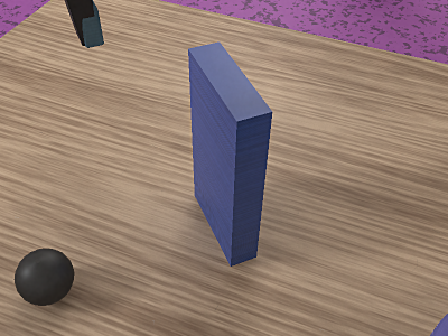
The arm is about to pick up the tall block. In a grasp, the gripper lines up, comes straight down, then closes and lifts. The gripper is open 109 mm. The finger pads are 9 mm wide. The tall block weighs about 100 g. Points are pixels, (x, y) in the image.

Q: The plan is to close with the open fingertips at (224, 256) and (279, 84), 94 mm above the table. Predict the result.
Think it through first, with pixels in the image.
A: Way in: clear.
The fingers overlap it by 18 mm from their tips.
They only catch its edge, so the first finger pushes it aside.
Answer: A finger catches its edge, and pushes it aside.
